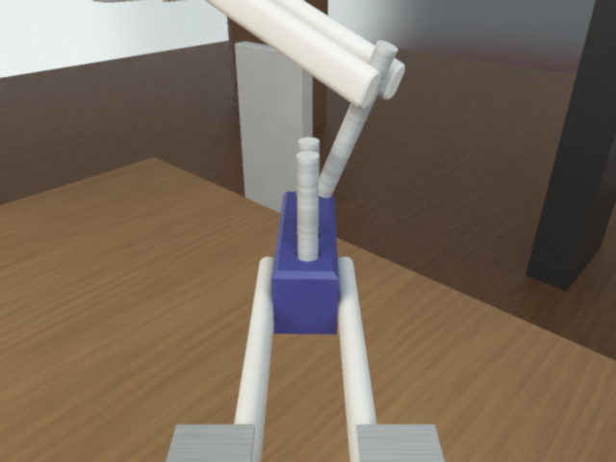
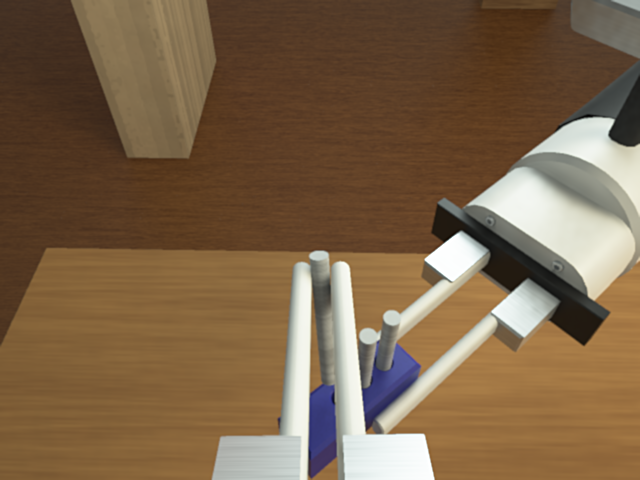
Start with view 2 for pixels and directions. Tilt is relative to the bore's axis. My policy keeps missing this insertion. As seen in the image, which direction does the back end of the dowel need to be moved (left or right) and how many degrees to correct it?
Right, 6 degrees
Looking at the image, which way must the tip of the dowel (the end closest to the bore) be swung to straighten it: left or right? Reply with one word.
left
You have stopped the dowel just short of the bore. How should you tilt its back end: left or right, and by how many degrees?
Right, 6°
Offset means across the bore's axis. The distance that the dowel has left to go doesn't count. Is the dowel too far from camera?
Yes
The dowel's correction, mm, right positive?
4.1 mm
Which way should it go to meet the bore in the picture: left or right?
Right
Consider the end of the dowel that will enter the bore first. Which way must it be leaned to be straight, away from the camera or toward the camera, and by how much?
Away from the camera, 21°
